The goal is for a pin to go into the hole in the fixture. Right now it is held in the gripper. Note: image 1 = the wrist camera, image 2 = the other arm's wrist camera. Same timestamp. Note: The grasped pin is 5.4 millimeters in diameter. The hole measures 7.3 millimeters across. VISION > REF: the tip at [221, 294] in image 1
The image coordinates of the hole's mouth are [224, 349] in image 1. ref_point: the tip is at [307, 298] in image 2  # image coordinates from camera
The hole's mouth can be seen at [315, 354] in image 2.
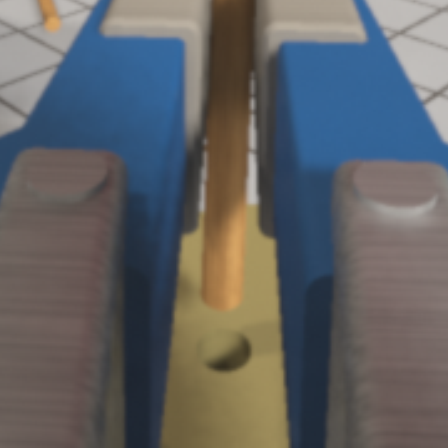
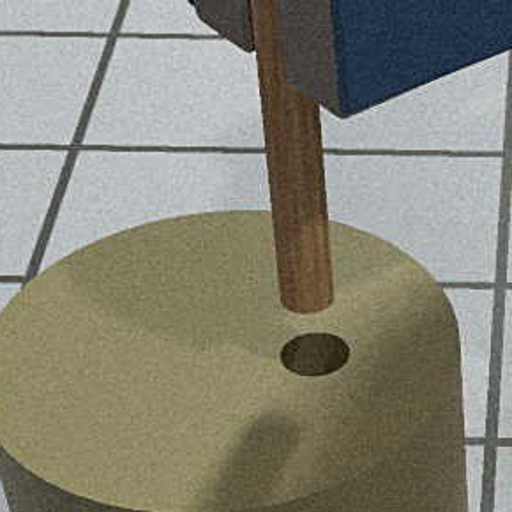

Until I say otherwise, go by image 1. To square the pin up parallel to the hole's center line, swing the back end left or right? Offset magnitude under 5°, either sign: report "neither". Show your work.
Tip at [221, 294]
30 mm back along its center line: [230, 84]
If it were straight, that would be at [225, 79]
The difference has a component of 5.0 px right
At about 8.16 px/mm, that's 5.0 / 8.16 = 0.6 mm
Its back end leans asin(0.6 / 30) = 1° that way, so its tip points left
Final answer: neither
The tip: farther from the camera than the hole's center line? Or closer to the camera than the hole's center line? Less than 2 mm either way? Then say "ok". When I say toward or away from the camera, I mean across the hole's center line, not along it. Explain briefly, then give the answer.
Image 1: tip at [221, 294], hole at [224, 349]
Image 2: tip at [307, 298], hole at [315, 354]
Let g be the gap along the axis, d the offset away from image 1's camera, and s the offset to the right in image 1
s ≈ -0.4 mm
In image 1 it looks 6.1 mm out along the axis: 0.74 g + 0.67 d = 6.1
In image 2 it looks 5.7 mm out along the axis: 0.78 g - 0.33 d + 0.54 s = 5.7
Solving: g = 7.8 mm, d = 0.5 mm
Final answer: ok
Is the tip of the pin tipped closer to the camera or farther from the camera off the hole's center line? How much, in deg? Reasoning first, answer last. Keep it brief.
Tip at [221, 294]
30 mm back along its center line: [230, 84]
If it were straight, that would be at [225, 79]
The difference has a component of 4.6 px closer to the camera
At about 3.78 px/mm, that's 4.6 / 3.78 = 1.2 mm
Its back end leans asin(1.2 / 30) = 2° that way, so its tip points farther from the camera
Final answer: Farther, 2°
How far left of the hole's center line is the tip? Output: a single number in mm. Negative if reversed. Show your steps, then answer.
Tip at [221, 294], hole at [224, 349]
Gap along the axis ≈ 7.8 mm
Pushed straight in, it lands at [220, 347]
Its miss has a component of 3.3 px left
Scale that way ≈ 7.6 px/mm
Offset = 3.3 / 7.6 = 0.4 mm
Final answer: 0.4
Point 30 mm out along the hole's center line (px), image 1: [227, 140]
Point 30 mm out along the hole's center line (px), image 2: [286, 107]
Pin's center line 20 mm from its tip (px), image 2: [292, 125]
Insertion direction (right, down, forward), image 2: [-0.03, 0.71, 0.70]
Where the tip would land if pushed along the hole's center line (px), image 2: [314, 357]
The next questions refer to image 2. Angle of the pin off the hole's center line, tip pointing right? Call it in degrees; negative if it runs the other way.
-1
